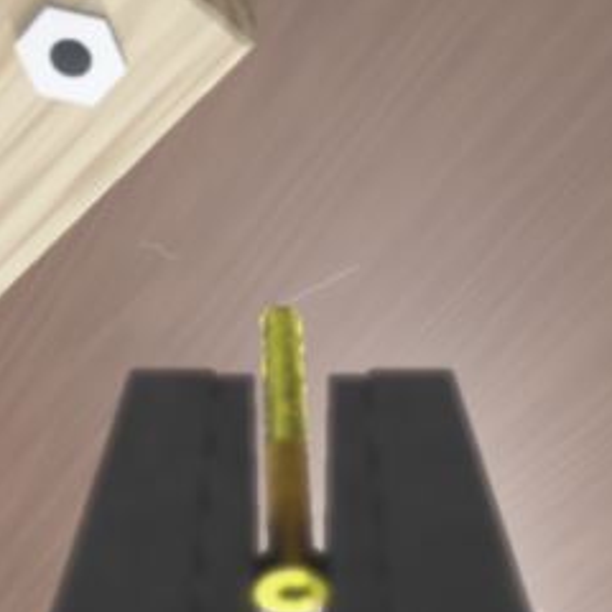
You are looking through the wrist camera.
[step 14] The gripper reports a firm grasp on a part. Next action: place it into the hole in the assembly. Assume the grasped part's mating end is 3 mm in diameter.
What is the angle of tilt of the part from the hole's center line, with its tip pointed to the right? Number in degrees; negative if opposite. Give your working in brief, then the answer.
Tip at [280, 317]
20 mm back along its center line: [289, 523]
If it were straight, that would be at [278, 524]
The difference has a component of 10.2 px to the right
At about 15.43 px/mm, that's 10.2 / 15.43 = 0.7 mm
Its back end leans asin(0.7 / 20) = 2° that way, so its tip points to the left
Final answer: -2
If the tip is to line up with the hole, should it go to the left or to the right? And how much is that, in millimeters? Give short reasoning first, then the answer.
Tip at [280, 317], hole at [70, 58]
Gap along the axis ≈ 28.7 mm
Pushed straight in, it lands at [282, 118]
Its miss has a component of 218.4 px to the right
Scale that way ≈ 10.77 px/mm
Offset = 218.4 / 10.77 = 20.3 mm
Final answer: Left, 20.3 mm
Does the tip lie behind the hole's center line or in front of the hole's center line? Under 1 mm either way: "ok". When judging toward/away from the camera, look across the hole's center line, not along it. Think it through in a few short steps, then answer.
Tip at [280, 317], hole at [70, 58]
Gap along the axis ≈ 28.7 mm
Pushed straight in, it lands at [282, 118]
Its miss has a component of 23.1 px away from the viewer
Scale that way ≈ 9.44 px/mm
Offset = 23.1 / 9.44 = 2.4 mm
Final answer: Behind
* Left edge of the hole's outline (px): [48, 54]
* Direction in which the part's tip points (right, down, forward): [-0.03, -0.69, 0.72]
